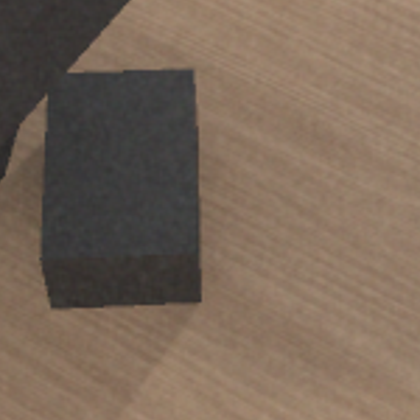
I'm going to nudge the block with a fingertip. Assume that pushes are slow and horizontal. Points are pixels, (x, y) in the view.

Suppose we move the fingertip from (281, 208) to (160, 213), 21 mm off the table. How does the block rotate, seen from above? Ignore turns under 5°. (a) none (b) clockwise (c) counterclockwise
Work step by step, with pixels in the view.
In the view, it goes mostly left.
The center of mass is at (123, 186). Projected to the push's height, it's at (121, 171).
The push's line passes below the center of mass.
Pushing left, below the center of mass, turns it clockwise.
Answer: b
